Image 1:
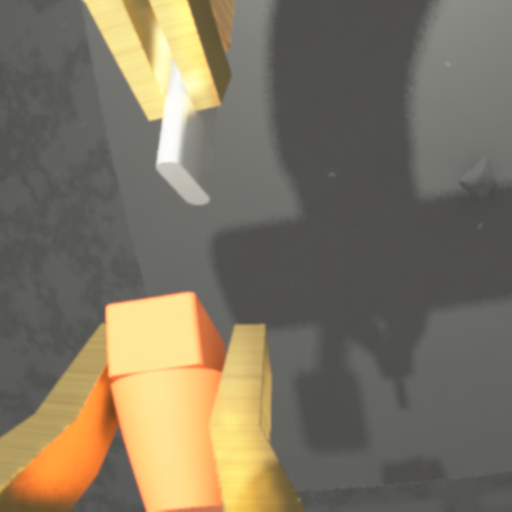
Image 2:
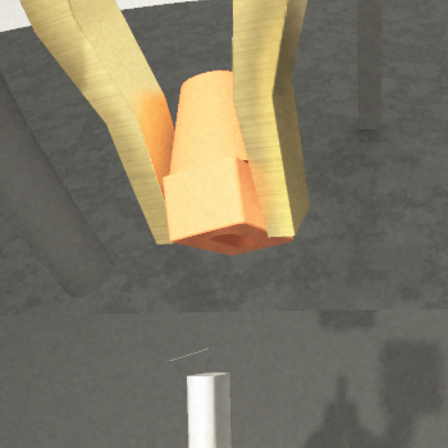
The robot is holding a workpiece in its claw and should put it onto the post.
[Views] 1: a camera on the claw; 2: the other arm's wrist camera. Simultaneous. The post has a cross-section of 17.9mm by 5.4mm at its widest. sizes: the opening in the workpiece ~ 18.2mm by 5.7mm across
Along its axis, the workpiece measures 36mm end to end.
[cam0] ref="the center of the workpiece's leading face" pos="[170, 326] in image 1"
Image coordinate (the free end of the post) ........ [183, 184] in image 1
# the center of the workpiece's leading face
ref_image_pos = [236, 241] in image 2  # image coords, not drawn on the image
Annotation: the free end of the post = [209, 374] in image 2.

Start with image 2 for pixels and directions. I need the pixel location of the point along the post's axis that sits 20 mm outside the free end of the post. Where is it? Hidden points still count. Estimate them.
[209, 275]
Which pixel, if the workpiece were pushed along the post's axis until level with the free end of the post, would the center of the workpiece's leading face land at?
[236, 373]
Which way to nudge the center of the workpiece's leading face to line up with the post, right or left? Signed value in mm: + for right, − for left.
-5.5
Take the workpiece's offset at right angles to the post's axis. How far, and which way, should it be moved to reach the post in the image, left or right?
5.5 mm left
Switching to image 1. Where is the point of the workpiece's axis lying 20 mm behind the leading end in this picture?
[180, 426]
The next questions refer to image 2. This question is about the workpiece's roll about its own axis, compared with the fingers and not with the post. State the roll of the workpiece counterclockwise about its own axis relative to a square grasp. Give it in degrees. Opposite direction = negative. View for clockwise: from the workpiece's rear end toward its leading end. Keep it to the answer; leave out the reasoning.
0
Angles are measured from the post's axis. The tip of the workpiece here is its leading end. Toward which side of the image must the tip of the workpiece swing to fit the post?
Left
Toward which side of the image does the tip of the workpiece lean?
Right
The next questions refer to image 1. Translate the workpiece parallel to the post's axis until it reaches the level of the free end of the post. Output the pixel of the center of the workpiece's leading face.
[180, 201]
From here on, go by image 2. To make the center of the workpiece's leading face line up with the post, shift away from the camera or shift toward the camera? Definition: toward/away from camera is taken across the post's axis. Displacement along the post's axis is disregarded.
toward
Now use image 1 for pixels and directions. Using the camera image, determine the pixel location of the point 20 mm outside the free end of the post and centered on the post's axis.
[175, 275]
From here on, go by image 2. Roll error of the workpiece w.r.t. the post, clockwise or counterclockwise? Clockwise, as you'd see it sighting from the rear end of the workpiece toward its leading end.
clockwise
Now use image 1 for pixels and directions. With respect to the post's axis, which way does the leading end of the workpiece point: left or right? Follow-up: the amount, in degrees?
8° left
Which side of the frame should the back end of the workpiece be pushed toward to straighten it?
Left
